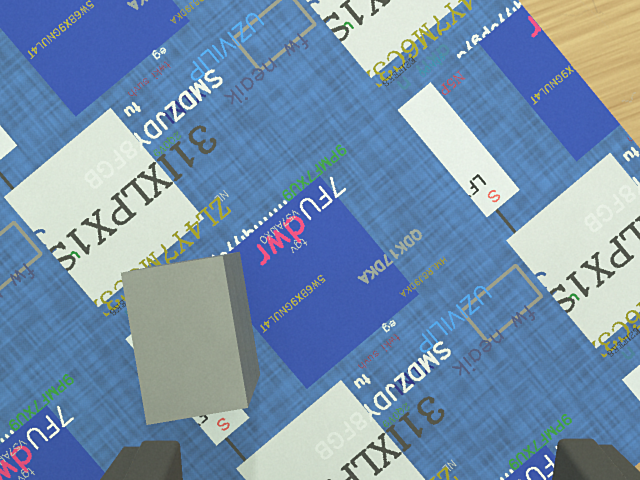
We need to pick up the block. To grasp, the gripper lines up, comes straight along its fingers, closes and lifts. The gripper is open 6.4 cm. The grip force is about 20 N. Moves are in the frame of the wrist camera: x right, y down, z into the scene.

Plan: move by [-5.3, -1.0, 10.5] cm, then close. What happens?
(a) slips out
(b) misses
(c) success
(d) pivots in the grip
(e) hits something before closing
c

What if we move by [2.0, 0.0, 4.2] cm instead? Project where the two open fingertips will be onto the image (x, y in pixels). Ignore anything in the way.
[304, 395] and [552, 395]

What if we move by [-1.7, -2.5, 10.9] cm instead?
[213, 278] and [378, 278]
